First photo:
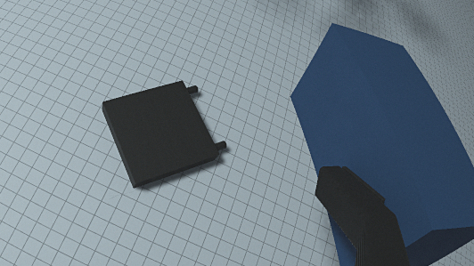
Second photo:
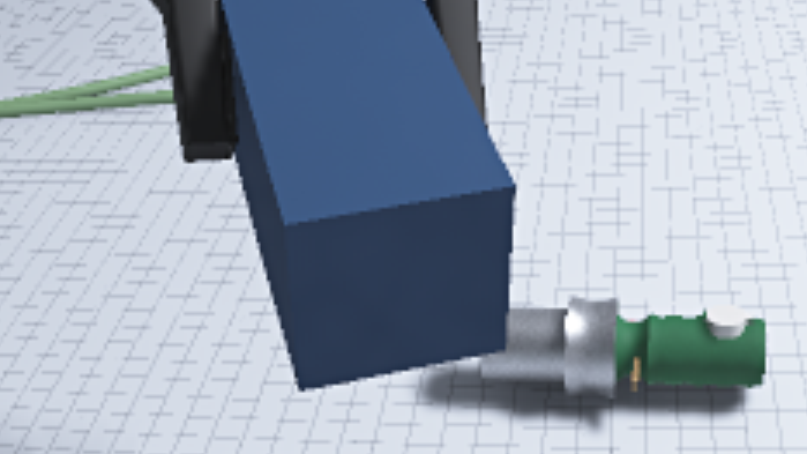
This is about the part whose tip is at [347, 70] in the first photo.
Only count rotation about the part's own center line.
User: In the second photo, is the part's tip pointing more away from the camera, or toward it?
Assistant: toward
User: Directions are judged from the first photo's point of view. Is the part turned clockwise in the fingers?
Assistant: yes
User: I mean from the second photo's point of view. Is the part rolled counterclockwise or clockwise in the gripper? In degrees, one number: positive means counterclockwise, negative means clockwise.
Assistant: 8
